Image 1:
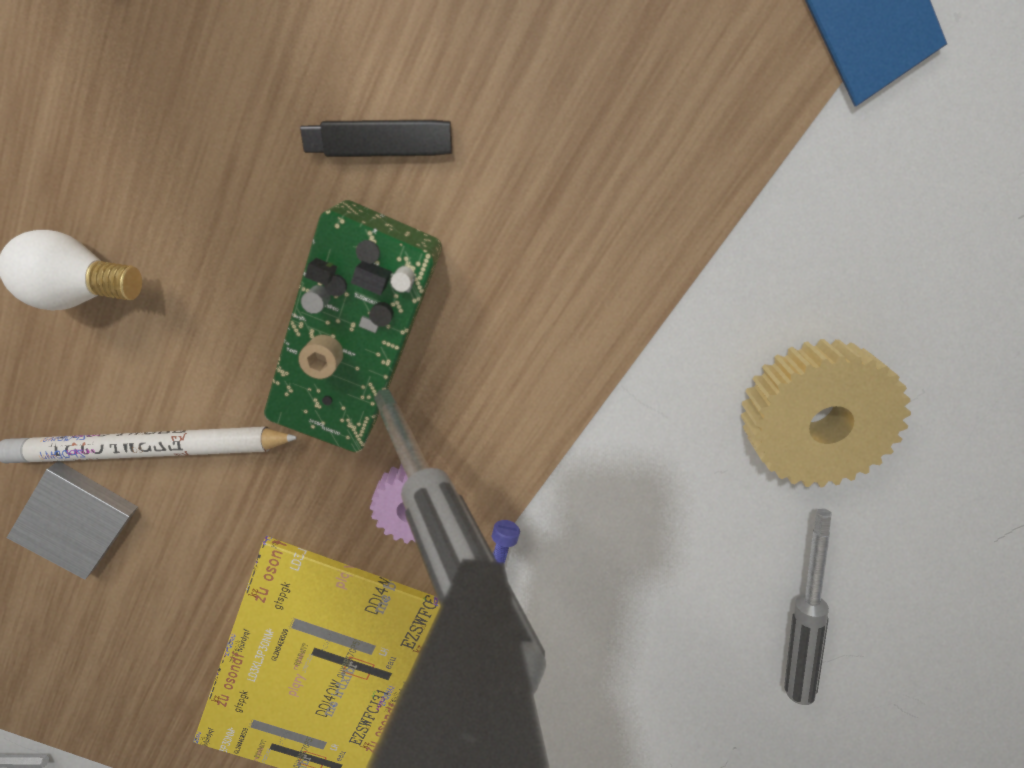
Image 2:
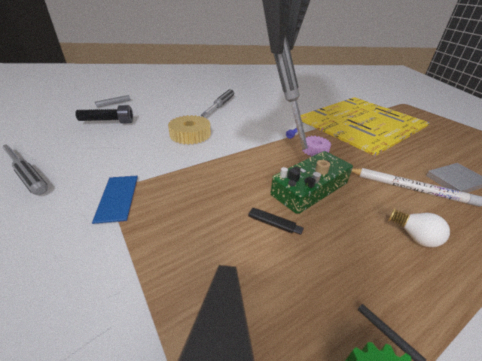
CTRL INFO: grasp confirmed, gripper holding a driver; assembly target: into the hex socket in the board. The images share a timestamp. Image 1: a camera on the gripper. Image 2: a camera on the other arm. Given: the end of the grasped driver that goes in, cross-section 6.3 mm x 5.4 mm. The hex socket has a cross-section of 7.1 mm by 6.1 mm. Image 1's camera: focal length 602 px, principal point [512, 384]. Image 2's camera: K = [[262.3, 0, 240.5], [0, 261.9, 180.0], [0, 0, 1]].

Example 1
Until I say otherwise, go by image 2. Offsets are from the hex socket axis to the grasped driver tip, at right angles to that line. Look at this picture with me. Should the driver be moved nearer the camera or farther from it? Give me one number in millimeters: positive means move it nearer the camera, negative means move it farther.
+13.1 mm

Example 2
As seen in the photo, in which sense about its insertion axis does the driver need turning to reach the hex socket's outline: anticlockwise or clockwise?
clockwise

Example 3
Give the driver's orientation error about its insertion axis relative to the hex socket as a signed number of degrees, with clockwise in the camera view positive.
-18°

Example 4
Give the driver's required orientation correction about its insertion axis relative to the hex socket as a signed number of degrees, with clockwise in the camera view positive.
18°

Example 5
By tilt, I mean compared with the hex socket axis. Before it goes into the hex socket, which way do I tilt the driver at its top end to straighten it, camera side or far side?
Camera side

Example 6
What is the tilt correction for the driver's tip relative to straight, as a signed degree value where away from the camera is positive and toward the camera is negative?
+7°

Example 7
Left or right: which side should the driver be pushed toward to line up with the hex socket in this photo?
right

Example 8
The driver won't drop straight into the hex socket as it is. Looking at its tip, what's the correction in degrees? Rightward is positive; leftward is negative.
-24°
